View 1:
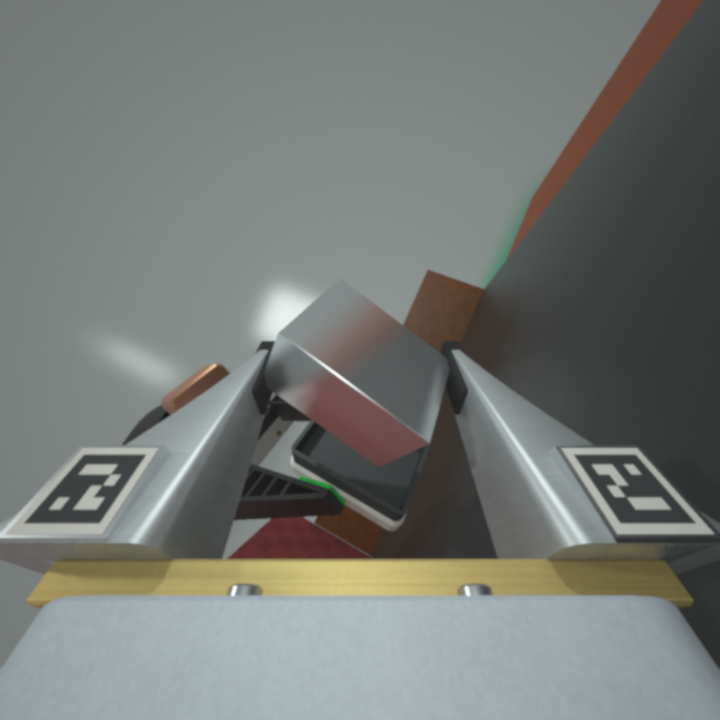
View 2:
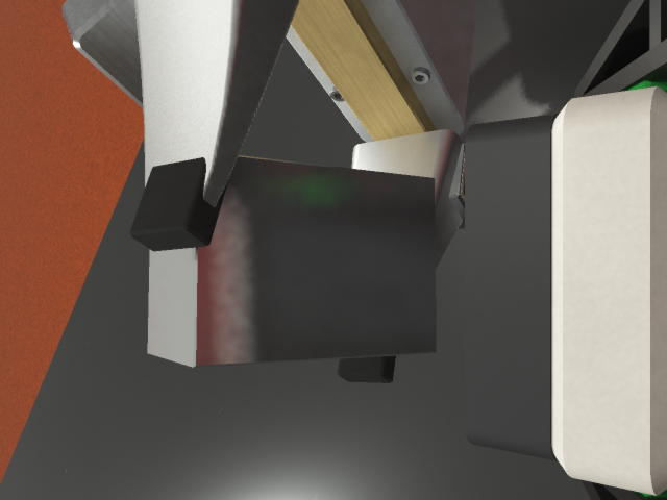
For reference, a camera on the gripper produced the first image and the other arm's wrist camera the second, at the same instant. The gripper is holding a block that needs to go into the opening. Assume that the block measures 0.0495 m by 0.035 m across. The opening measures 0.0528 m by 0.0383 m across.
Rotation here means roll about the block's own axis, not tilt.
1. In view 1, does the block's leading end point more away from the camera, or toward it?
Away
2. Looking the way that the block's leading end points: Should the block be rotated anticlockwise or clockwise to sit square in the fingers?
Anticlockwise
